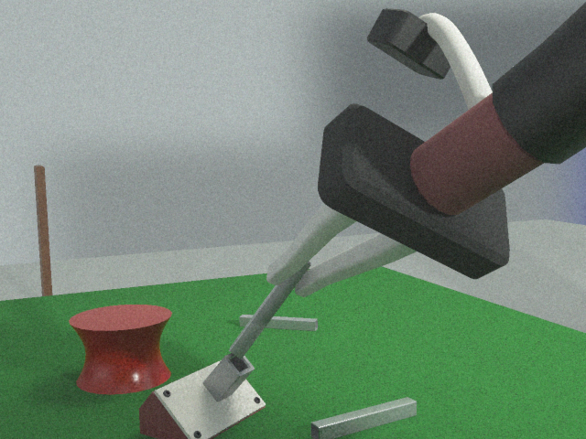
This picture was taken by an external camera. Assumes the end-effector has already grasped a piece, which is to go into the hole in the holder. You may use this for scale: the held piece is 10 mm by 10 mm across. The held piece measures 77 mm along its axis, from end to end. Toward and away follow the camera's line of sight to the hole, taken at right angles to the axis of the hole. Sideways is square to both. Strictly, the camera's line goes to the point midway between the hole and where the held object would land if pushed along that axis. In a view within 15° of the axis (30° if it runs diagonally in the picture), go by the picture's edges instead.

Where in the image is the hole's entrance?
(239, 362)
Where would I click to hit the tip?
(235, 353)
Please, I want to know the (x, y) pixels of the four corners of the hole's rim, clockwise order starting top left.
(230, 358), (239, 354), (249, 366), (239, 371)
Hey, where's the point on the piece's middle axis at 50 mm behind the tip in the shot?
(280, 292)
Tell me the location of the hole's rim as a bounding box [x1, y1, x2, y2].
[230, 354, 249, 371]
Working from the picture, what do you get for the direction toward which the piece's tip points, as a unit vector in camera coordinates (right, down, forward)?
[-0.59, 0.80, 0.10]
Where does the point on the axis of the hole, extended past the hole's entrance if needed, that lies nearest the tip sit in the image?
(241, 360)
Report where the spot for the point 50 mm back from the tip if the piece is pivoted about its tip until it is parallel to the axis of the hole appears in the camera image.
(277, 304)
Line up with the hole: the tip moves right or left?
Right
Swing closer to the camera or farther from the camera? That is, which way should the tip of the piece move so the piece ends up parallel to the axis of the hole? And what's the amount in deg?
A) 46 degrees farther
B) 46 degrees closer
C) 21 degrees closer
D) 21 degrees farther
D
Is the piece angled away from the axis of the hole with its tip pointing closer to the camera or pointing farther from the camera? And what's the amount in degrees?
Closer, 21 degrees
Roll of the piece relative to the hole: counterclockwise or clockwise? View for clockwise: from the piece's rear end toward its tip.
Counterclockwise
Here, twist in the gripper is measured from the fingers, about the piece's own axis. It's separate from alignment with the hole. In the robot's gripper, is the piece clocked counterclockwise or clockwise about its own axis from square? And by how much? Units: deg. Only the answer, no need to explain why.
Clockwise, 21 degrees
